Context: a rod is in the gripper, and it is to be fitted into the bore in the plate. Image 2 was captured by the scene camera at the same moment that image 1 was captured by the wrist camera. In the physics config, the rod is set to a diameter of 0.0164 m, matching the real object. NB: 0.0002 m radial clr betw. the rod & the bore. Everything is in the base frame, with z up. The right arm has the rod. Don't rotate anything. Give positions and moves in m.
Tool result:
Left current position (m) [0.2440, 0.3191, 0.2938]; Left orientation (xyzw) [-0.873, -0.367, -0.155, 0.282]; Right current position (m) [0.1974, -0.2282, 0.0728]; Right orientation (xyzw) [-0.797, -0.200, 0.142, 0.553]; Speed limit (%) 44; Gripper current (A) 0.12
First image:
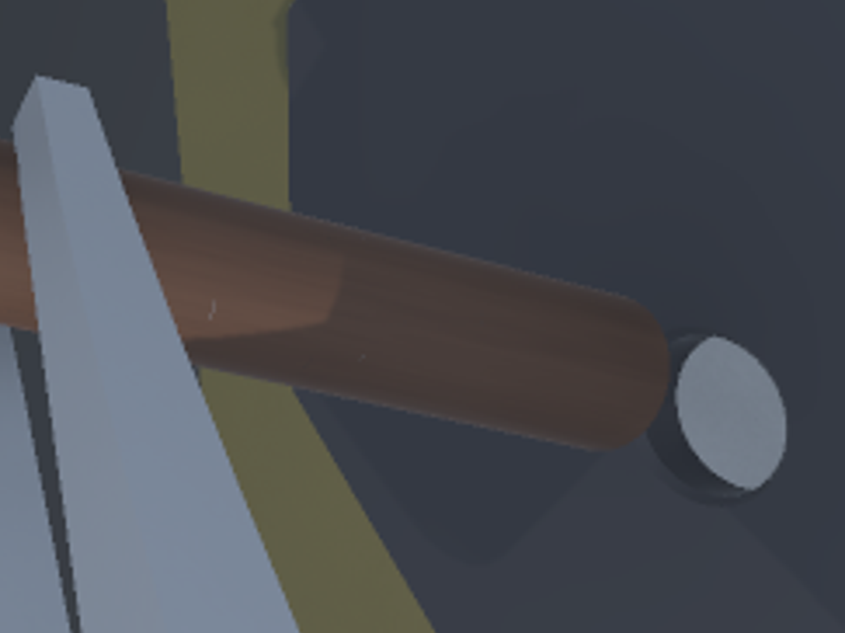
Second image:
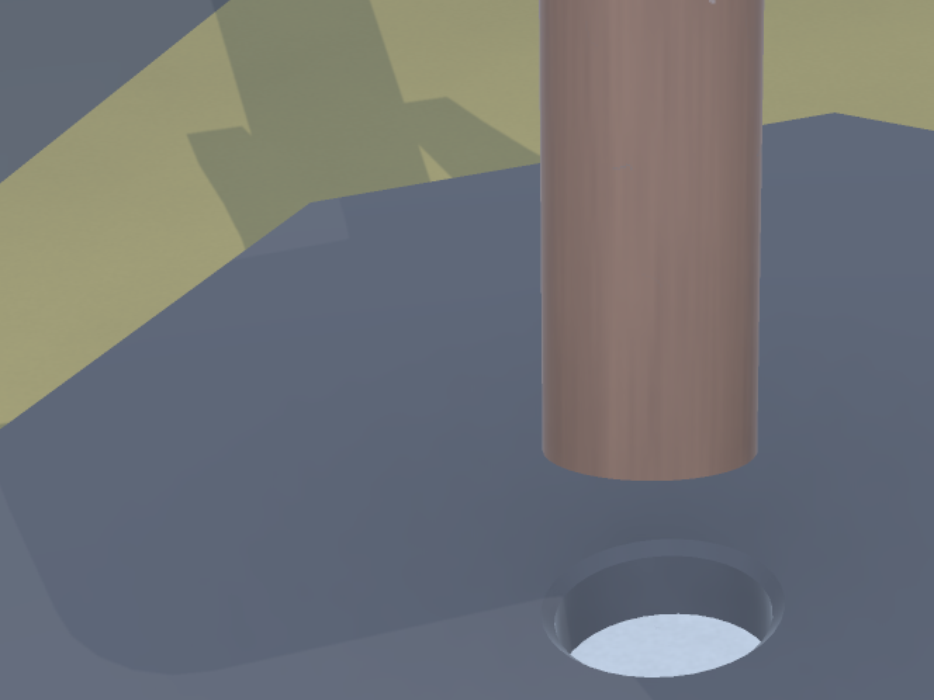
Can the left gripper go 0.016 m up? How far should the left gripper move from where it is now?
[0.0000, 0.0000, 0.0160]

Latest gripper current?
0.12 A
